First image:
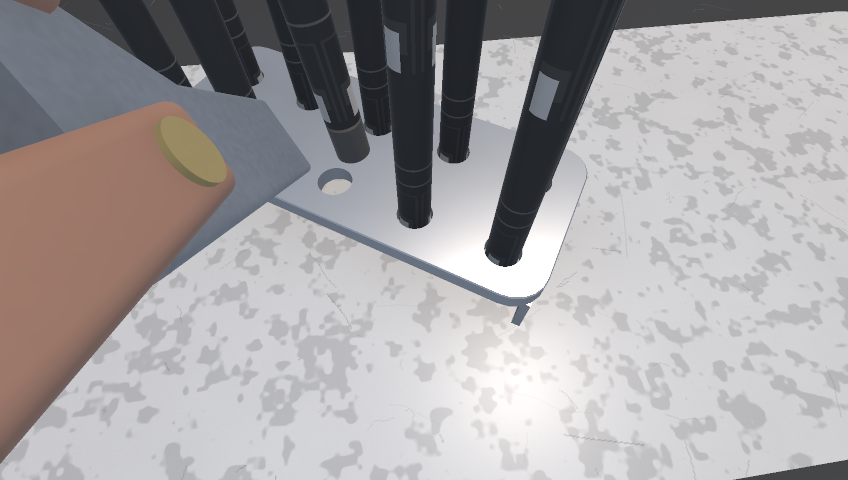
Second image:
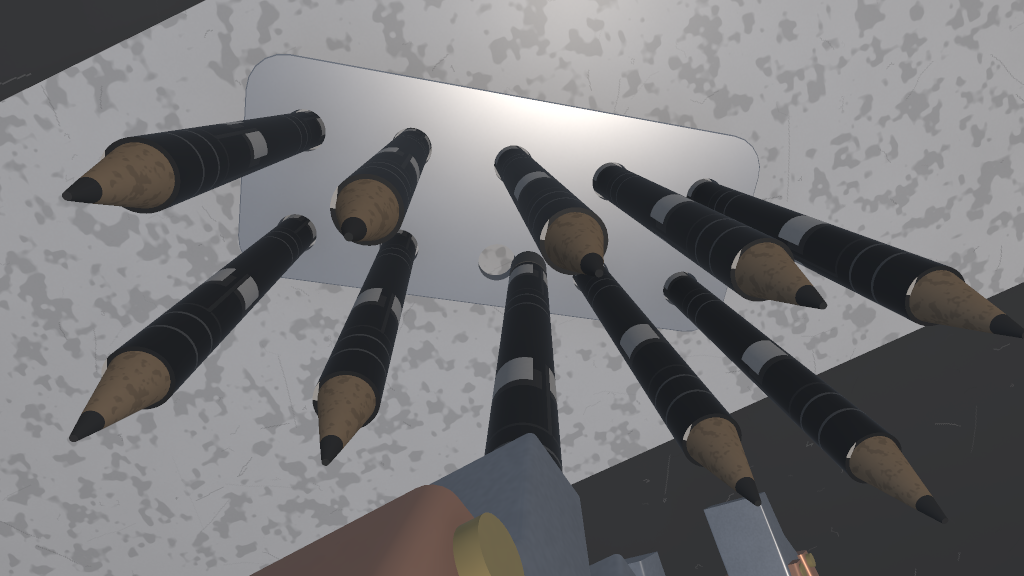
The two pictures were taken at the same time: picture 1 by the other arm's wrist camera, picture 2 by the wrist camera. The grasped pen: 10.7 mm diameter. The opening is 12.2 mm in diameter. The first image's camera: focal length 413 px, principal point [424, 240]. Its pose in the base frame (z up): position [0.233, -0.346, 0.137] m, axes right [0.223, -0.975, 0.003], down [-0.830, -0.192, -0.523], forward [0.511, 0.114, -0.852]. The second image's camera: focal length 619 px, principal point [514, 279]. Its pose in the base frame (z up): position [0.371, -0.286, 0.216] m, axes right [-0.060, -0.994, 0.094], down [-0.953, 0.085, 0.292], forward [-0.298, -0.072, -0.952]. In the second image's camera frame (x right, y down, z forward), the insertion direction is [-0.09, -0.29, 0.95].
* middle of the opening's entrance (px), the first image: [335, 181]
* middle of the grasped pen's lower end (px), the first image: [354, 153]
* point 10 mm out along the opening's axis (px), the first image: [329, 161]
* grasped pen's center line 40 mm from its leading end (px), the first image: [313, 32]
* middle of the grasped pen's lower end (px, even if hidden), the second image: [528, 267]
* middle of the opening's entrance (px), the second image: [497, 262]
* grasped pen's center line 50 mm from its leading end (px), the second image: [526, 324]
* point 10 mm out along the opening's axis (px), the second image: [499, 271]
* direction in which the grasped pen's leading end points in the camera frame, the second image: [0.03, -0.27, 0.96]
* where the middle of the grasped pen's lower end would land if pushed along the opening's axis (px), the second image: [523, 255]
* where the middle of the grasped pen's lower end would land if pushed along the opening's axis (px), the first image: [359, 182]

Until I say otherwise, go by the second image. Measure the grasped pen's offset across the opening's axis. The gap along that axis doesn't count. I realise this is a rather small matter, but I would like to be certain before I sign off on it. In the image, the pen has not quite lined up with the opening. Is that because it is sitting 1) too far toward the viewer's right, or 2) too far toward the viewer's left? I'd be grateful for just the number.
1

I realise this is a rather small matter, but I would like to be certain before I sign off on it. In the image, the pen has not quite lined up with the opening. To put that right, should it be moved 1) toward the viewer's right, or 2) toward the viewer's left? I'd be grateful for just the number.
2

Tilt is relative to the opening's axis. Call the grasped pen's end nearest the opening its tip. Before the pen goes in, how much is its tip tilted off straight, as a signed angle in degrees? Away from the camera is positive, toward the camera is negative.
+3°

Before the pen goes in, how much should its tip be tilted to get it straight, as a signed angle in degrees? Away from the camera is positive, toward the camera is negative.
-3°

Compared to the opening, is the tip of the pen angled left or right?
Right.

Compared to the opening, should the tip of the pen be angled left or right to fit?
Left.
